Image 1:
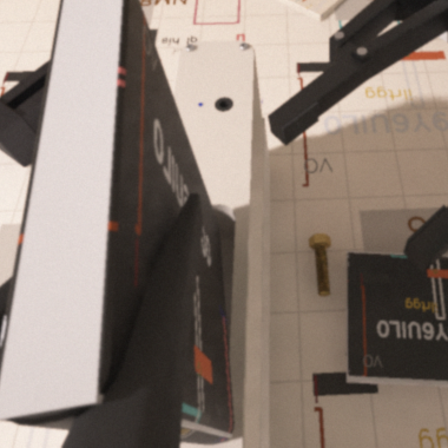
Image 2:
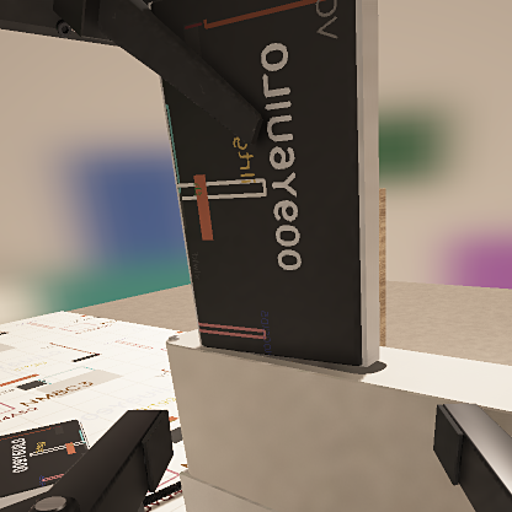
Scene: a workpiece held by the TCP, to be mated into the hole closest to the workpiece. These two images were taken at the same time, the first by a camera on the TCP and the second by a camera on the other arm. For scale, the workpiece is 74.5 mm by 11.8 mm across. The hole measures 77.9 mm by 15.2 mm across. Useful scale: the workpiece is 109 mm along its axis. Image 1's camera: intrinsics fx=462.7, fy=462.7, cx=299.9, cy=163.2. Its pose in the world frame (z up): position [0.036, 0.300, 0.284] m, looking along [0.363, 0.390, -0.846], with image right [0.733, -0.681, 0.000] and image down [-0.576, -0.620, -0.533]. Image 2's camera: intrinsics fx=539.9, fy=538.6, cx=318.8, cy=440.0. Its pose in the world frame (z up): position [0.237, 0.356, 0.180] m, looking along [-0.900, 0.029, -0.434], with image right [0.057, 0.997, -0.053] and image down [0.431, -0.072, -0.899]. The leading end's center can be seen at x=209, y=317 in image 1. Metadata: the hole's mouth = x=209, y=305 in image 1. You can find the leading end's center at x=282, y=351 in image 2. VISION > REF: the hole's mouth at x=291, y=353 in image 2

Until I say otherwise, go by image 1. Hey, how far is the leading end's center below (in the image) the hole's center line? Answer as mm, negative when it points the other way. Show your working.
Leading end at x=209, y=317, hole at x=209, y=305
Gap along the axis ≈ 0.2 mm
Pushed straight in, it lands at x=209, y=317
Its miss has a component of 12.8 px down in the image
Scale that way ≈ 2.99 px/mm
Offset = 12.8 / 2.99 = 4.3 mm
So: 4.3

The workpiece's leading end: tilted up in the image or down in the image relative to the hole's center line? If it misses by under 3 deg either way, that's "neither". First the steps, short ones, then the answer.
Leading end at x=209, y=317
50 mm back along its center line: x=175, y=267
If it were straight, that would be at x=175, y=267
The difference has a component of 0.0 px down in the image
At about 3.94 px/mm, that's 0.0 / 3.94 = 0.0 mm
Its upper end leans asin(0.0 / 50) = 0° that way
So: neither

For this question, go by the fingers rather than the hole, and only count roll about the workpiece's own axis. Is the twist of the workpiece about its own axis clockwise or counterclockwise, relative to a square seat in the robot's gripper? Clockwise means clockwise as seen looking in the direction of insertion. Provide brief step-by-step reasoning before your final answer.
Across its leading end, its midline runs from x=193, y=320 to x=224, y=315
Square in the fingers, that would run from x=193, y=317 to x=224, y=317
So it's rolled about 9° counterclockwise
So: Counterclockwise

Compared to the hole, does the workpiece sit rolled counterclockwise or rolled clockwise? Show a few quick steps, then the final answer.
Across its leading end, its midline runs from x=193, y=320 to x=224, y=315
Matched to the hole, that would run from x=193, y=318 to x=224, y=317
So it's rolled about 7° counterclockwise
So: Counterclockwise

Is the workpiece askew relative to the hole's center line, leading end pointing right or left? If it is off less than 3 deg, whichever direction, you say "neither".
neither
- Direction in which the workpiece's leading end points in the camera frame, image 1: [0.00, 0.53, 0.85]
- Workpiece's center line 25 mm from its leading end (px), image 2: x=276, y=283
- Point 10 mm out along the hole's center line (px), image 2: x=289, y=326
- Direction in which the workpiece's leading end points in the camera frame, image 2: [0.05, 0.90, 0.43]
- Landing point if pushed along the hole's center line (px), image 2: x=282, y=352
